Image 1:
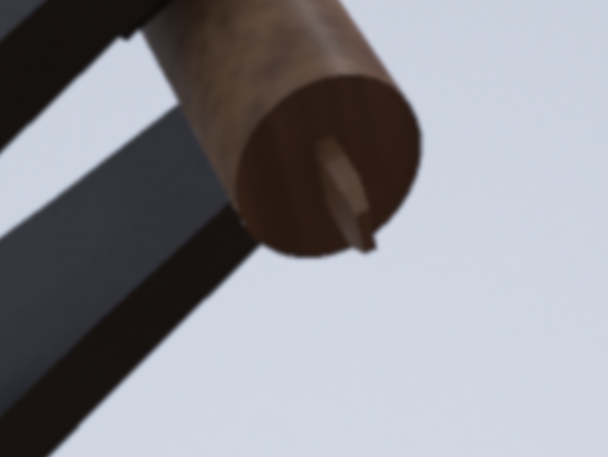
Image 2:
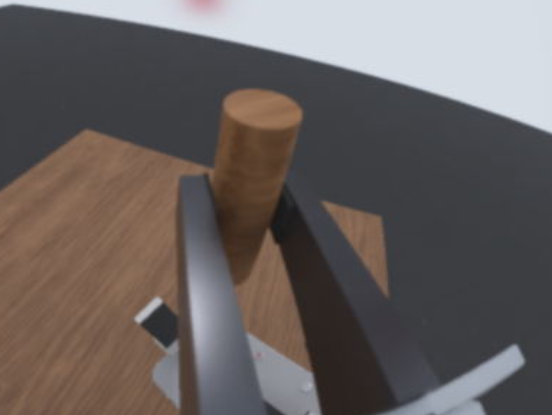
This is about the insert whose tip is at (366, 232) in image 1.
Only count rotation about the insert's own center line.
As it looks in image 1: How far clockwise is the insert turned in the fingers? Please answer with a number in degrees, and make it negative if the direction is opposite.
+20
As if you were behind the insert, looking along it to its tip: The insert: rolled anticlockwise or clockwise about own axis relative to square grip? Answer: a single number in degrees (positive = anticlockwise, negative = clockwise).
+20
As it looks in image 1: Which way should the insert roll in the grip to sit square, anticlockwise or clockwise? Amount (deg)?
Anticlockwise, 20°
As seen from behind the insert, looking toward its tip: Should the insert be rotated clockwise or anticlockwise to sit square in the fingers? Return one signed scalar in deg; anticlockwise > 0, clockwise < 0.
-20
